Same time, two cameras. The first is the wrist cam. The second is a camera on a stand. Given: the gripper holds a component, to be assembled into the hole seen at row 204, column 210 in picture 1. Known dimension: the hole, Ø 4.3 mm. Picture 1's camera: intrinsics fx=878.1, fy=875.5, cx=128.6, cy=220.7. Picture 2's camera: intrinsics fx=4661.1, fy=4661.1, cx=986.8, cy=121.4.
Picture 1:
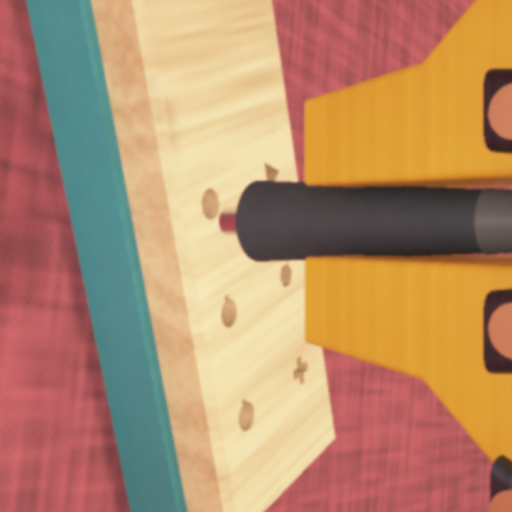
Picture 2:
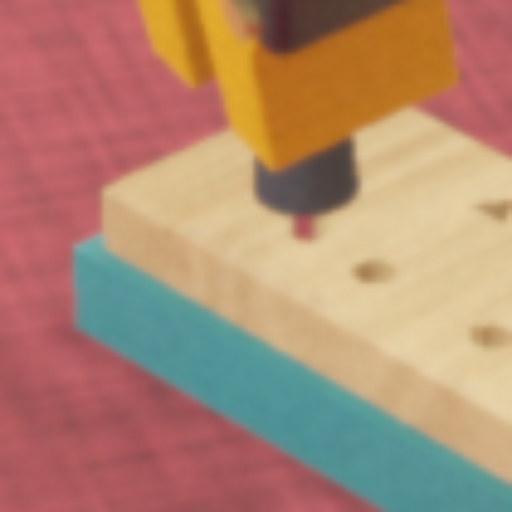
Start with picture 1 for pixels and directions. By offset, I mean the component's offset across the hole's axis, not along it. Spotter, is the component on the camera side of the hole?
Yes

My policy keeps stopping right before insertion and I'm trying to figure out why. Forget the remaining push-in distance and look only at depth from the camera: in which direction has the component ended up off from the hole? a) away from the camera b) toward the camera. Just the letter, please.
b

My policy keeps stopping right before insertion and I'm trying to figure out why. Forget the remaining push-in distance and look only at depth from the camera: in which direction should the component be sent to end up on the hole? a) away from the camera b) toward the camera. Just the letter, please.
a

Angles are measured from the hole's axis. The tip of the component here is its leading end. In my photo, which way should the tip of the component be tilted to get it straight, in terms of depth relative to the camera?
Toward the camera

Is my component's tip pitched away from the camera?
Yes.

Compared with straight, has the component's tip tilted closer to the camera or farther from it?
Farther from the camera.

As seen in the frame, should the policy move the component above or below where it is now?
Above
